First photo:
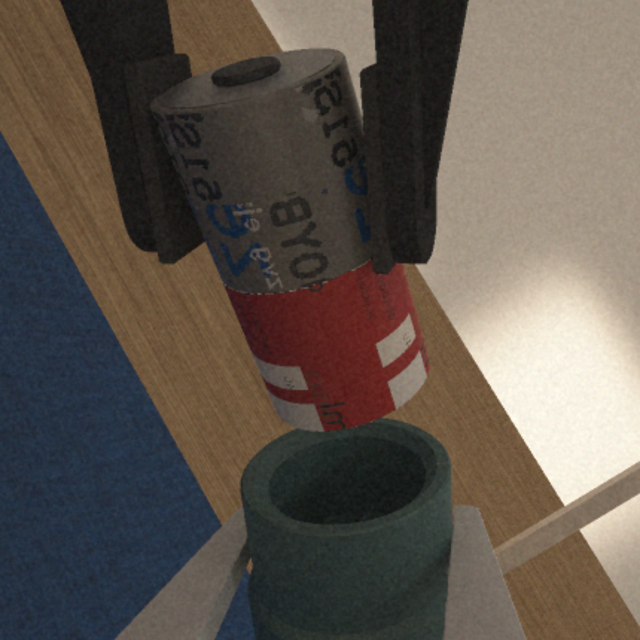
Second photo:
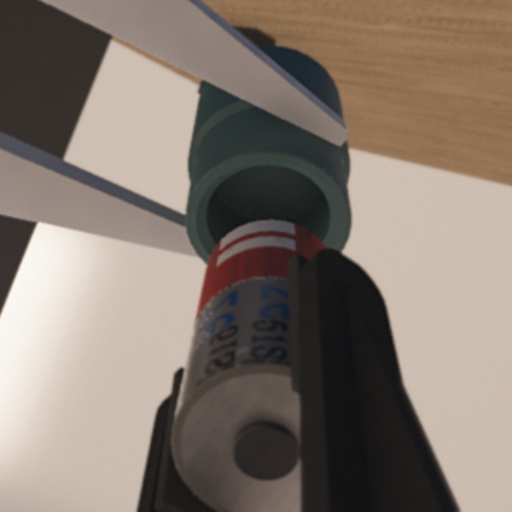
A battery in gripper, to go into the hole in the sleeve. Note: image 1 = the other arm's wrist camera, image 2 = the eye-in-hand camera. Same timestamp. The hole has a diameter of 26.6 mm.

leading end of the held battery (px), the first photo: (352, 382)
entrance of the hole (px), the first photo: (347, 468)
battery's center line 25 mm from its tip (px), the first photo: (306, 246)
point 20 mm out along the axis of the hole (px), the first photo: (337, 363)
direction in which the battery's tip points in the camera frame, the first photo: [0.18, 0.83, 0.53]
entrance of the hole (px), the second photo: (268, 223)
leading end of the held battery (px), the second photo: (271, 280)
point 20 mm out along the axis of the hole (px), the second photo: (267, 285)
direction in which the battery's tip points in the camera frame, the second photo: [0.05, -0.30, 0.95]
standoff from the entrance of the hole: 15.5 mm
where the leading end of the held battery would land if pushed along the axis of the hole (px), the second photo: (271, 233)
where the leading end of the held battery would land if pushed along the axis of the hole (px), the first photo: (359, 461)

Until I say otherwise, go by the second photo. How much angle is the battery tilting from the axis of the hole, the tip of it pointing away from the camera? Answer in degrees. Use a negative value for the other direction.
13

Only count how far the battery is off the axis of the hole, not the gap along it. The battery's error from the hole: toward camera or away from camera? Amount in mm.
Away from camera, 2.5 mm.

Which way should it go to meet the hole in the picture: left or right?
Left

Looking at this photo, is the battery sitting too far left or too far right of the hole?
It's sitting too far right.

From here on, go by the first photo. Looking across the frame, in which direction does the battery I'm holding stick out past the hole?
To the right.

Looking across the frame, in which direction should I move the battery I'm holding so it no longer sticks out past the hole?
To the left.

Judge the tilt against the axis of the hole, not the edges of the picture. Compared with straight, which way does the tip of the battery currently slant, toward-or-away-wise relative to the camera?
Away from the camera

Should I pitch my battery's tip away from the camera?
No.
